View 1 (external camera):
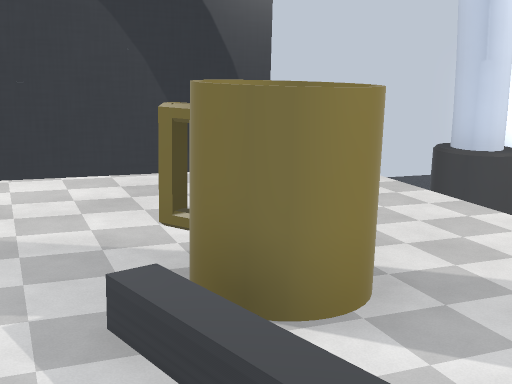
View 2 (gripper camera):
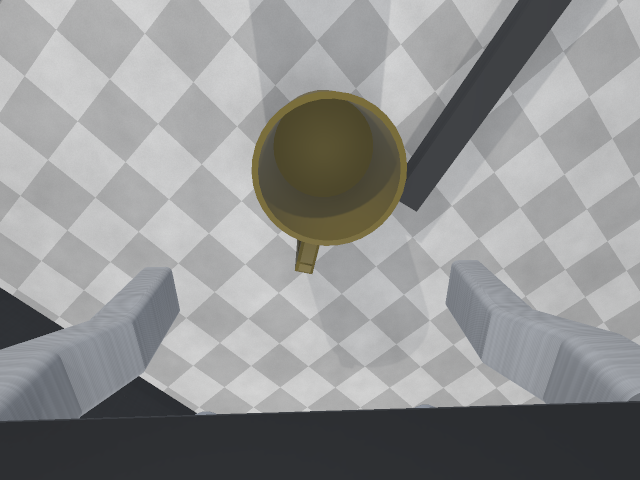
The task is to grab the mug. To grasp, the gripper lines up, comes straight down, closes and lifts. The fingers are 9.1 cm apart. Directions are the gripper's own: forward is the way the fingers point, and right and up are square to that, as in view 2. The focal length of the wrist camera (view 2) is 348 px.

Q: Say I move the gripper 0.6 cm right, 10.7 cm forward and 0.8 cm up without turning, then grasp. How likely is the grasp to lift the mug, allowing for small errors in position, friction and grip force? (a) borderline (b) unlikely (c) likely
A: a

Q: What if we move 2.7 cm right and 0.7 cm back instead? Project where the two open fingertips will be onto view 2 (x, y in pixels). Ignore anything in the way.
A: (253, 300) and (538, 293)

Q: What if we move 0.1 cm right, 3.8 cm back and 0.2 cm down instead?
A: (126, 384) and (511, 373)

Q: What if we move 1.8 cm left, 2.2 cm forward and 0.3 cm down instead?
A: (150, 268) and (382, 263)

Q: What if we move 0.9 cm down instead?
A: (180, 313) and (444, 306)

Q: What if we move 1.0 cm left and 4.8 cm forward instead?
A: (190, 235) and (388, 231)

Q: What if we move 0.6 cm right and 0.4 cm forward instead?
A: (199, 283) and (462, 277)

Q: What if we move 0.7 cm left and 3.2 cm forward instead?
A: (185, 250) and (403, 245)

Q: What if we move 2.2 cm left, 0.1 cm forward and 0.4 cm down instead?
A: (114, 302) and (383, 296)
